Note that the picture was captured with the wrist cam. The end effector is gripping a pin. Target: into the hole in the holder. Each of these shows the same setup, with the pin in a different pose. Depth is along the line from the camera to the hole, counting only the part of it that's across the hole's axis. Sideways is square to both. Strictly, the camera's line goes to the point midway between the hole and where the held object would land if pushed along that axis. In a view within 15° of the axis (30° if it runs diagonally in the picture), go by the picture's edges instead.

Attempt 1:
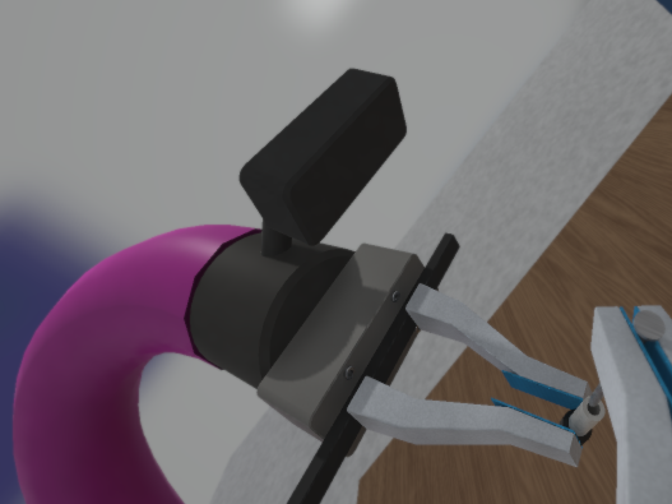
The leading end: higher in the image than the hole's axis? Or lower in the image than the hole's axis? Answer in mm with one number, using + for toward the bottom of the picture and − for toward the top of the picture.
-1
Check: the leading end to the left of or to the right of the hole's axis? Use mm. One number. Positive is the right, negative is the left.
-1
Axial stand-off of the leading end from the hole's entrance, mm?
0 mm

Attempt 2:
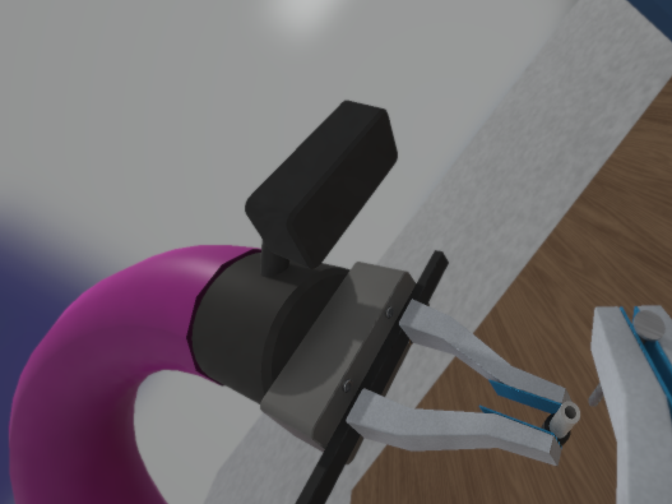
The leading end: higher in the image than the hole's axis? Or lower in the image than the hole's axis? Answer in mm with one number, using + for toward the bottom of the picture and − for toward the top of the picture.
2
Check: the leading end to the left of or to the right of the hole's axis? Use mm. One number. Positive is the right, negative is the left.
1
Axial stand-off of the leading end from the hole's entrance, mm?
19 mm

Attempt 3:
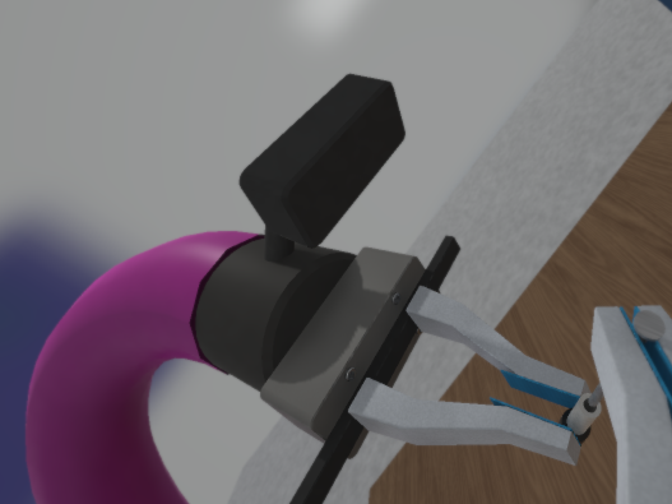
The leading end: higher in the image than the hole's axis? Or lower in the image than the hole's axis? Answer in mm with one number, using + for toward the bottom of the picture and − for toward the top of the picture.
0
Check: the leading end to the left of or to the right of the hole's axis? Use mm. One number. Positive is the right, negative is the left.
0
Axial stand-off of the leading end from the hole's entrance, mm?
0 mm

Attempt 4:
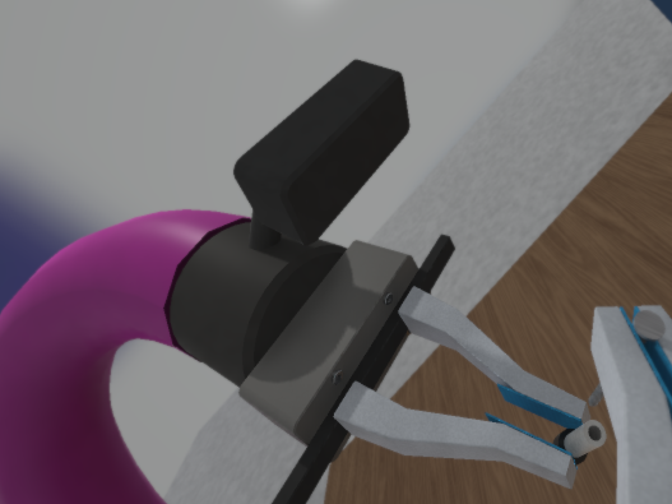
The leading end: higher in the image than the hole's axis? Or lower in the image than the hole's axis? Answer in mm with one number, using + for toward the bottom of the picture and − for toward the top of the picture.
-7
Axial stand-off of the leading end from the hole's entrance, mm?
0 mm

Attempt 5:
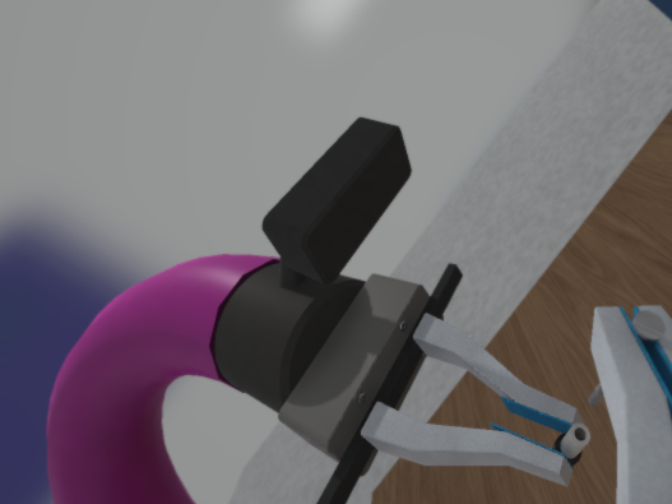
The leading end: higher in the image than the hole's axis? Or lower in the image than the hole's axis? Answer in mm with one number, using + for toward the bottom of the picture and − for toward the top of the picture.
-2
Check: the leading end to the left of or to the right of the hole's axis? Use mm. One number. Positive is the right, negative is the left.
-1
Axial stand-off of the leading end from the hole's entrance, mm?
24 mm

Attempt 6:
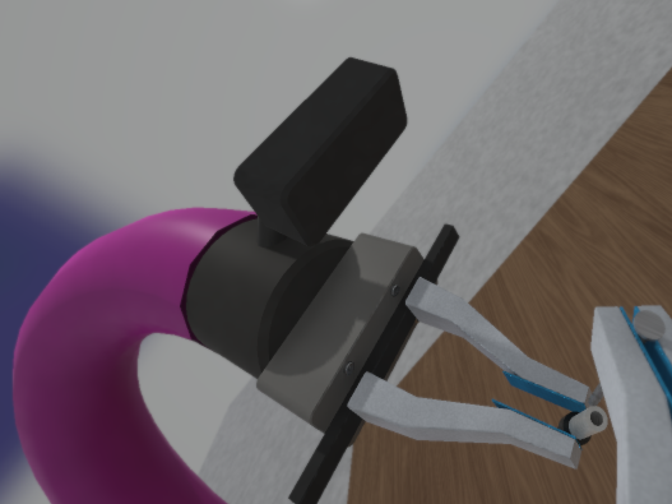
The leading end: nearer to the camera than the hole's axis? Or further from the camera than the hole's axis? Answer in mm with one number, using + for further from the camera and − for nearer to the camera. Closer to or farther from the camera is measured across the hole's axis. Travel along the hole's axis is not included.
-1
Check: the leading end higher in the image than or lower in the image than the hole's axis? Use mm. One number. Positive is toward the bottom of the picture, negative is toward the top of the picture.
-3
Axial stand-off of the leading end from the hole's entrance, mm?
2 mm

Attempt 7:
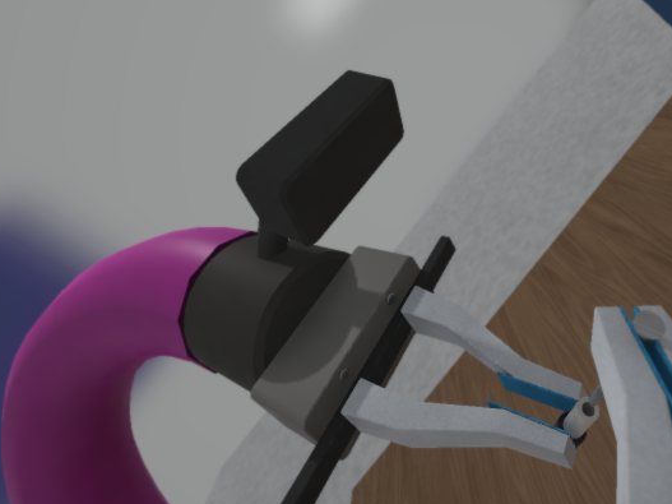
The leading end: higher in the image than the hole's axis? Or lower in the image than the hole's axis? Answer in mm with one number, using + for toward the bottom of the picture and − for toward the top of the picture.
-1
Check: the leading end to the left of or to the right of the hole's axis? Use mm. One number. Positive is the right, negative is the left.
1
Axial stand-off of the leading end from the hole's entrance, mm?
1 mm

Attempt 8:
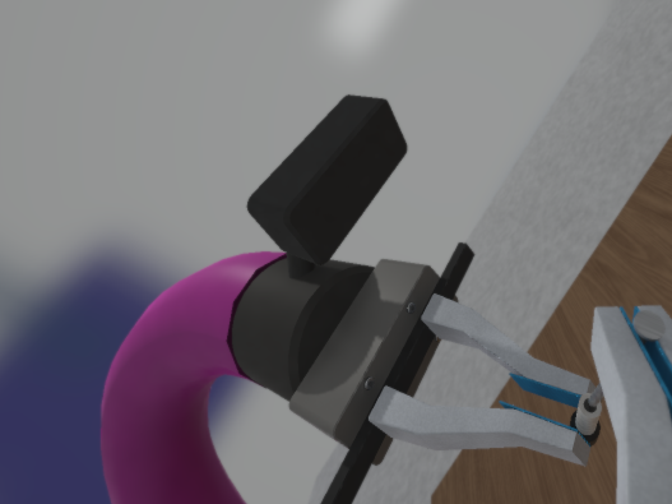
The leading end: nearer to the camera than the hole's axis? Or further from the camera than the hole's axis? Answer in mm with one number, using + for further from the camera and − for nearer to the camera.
0
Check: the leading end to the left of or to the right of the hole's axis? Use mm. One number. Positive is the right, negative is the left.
0
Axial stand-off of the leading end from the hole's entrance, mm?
0 mm
